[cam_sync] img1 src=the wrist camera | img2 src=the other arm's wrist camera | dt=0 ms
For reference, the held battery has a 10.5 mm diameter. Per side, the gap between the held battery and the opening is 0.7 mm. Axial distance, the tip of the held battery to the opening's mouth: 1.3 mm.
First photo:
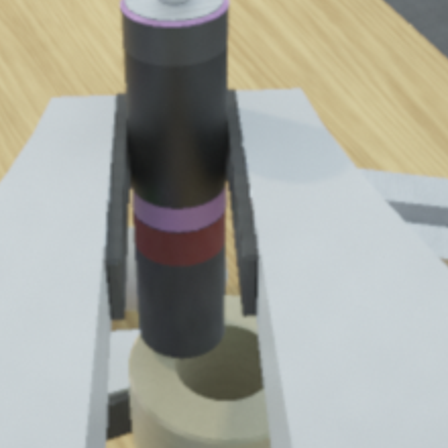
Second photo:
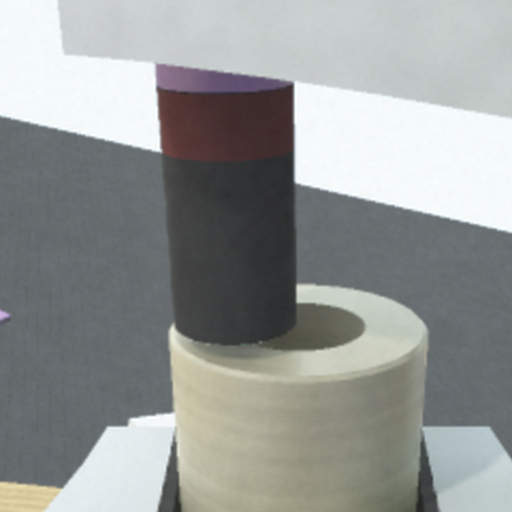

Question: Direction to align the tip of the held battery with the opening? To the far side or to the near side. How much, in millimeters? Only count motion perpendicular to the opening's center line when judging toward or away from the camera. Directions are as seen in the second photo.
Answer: Far side, 3 mm

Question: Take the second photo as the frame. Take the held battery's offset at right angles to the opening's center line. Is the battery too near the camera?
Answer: Yes

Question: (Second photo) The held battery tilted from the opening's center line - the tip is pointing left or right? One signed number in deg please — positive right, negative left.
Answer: 0
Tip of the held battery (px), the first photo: (181, 328)
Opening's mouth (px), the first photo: (224, 361)
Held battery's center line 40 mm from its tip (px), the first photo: (175, 35)
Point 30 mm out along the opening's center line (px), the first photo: (224, 154)
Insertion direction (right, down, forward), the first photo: [0.05, 0.84, 0.55]
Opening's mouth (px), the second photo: (298, 325)
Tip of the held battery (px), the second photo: (235, 325)
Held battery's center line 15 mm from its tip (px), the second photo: (227, 143)
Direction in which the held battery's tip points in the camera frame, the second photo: [0.01, 0.88, 0.48]
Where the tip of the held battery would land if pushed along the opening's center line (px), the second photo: (236, 340)
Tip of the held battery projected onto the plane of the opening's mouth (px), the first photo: (182, 336)

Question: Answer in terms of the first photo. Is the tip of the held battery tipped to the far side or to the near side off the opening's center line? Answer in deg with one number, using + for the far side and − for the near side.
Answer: -1

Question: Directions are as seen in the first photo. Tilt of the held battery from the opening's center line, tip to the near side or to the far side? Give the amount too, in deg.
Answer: Near side, 1 degree
